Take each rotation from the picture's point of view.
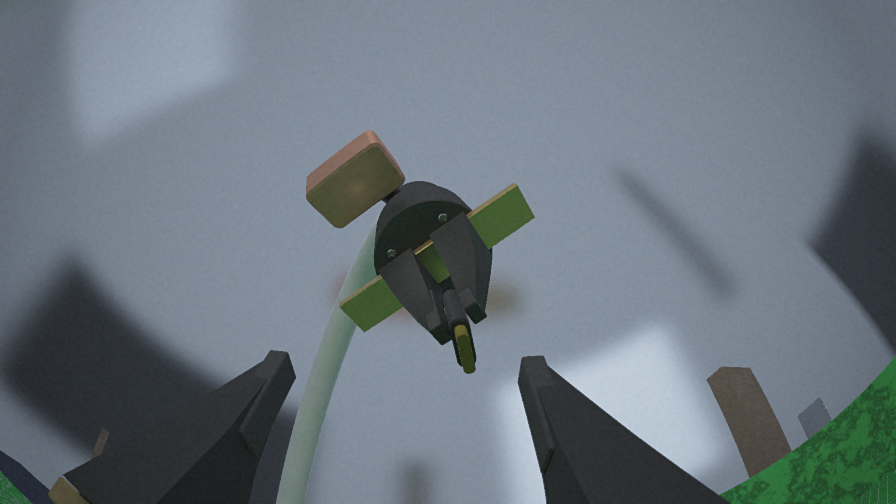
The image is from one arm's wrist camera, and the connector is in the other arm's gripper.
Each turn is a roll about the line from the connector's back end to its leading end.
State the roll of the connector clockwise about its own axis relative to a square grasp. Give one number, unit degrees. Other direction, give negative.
+22.2
